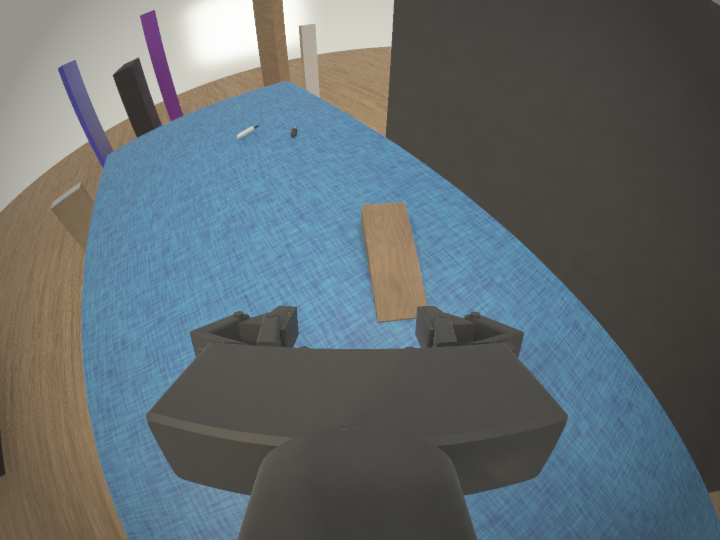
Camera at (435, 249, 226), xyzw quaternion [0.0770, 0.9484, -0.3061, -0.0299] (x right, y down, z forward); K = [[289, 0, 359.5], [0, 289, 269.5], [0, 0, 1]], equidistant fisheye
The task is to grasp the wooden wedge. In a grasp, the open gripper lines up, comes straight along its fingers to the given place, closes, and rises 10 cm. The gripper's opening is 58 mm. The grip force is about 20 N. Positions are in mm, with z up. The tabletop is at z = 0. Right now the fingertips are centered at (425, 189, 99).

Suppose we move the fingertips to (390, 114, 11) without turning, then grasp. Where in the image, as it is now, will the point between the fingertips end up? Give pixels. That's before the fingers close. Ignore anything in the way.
(382, 283)

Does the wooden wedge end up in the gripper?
No

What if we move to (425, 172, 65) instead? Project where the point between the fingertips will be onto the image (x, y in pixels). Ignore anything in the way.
(352, 319)

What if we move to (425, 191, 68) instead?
(357, 347)

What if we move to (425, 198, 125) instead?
(360, 312)

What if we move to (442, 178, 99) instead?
(319, 306)
